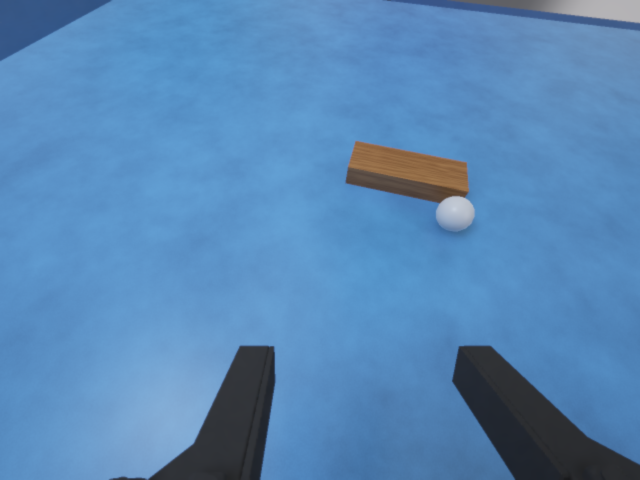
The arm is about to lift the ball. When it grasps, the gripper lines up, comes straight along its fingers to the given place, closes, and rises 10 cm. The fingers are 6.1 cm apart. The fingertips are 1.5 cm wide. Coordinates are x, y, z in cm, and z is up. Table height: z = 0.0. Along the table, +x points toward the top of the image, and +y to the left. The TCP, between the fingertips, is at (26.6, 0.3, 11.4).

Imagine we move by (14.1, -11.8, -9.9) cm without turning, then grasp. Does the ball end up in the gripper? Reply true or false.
true

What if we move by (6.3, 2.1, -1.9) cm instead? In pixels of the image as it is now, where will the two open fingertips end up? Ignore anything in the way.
(249, 238) and (366, 240)

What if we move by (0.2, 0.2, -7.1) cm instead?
(283, 384) and (393, 383)

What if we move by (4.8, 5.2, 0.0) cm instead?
(161, 240) and (306, 243)
